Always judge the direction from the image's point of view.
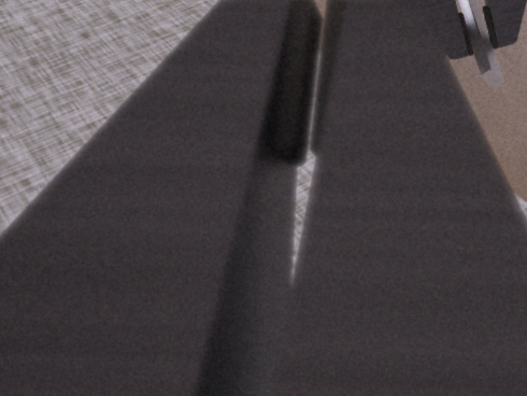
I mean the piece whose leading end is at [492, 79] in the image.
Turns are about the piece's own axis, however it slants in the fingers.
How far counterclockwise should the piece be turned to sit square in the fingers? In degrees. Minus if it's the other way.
-25

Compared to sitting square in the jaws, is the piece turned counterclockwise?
Yes
